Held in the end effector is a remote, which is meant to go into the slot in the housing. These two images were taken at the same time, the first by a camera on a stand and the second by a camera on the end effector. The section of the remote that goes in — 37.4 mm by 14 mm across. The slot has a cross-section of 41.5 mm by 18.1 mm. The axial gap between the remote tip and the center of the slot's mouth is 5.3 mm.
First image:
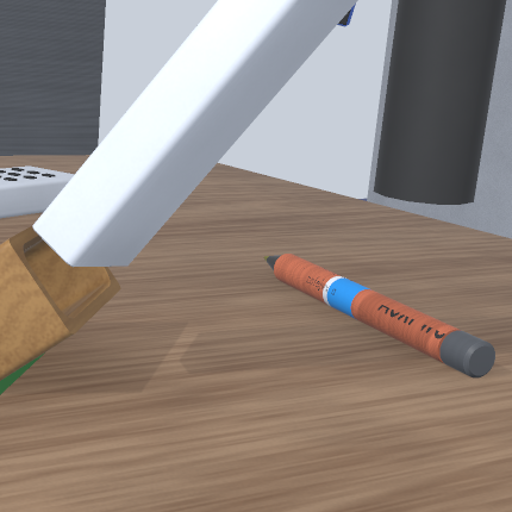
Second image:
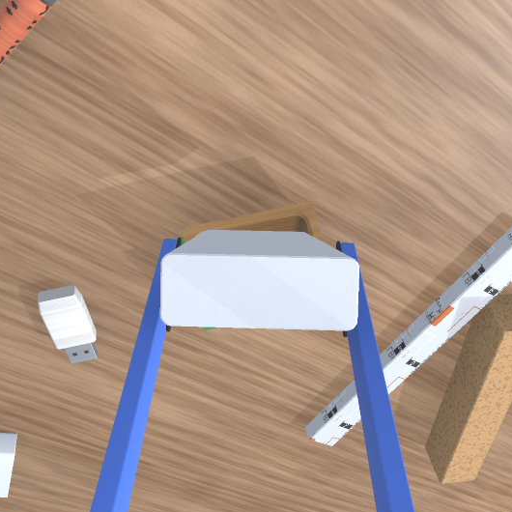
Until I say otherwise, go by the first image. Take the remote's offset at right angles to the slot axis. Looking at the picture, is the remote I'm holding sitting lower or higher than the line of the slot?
higher
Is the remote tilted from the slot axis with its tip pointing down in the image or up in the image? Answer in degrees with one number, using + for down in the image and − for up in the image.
16
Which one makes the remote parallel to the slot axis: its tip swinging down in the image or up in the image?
Up
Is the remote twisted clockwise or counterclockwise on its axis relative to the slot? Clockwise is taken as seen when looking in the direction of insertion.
Clockwise
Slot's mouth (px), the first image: x=69, y=266
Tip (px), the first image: x=82, y=247
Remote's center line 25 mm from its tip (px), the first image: x=148, y=169
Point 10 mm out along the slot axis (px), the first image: x=102, y=244
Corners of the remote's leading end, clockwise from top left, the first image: x=29, y=225, x=92, y=229, x=129, y=267, x=70, y=268
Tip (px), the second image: x=255, y=250
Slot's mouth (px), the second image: x=254, y=247
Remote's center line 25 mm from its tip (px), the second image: x=255, y=255
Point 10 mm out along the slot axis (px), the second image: x=254, y=241
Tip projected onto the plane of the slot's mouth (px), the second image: x=255, y=253
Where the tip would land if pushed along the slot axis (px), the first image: x=65, y=259
